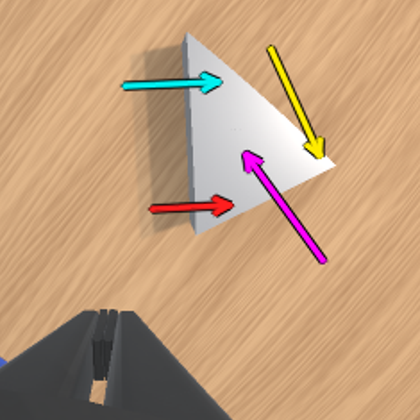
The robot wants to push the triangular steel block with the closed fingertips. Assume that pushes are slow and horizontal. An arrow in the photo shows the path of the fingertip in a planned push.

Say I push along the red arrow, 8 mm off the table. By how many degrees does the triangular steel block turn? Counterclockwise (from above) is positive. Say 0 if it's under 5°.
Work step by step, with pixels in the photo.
The push goes from (152, 209) to (229, 205).
In the photo, it goes mostly right.
The center of mass is at (236, 143). Projected to the push's height, it's at (232, 142).
The push's line passes below the center of mass.
Pushing right, below the center of mass, turns it counterclockwise.
Answer: 36
